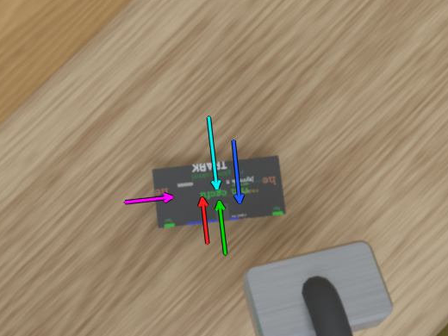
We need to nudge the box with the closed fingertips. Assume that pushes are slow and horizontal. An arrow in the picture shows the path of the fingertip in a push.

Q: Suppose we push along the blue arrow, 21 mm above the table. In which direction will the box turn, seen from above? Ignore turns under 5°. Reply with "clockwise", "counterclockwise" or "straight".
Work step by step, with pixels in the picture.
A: The push goes from (233, 141) to (239, 202).
In the picture, it goes mostly down.
The center of mass is at (217, 192).
The push's line passes right of the center of mass.
Pushing down, right of the center of mass, turns it clockwise.
Answer: clockwise
